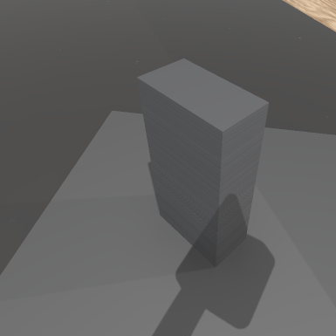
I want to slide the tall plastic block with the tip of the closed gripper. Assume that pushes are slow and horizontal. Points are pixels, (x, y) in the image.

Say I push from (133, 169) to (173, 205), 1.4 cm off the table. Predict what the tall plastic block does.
It slides, and turns counterclockwise by about 25° (seen from above).
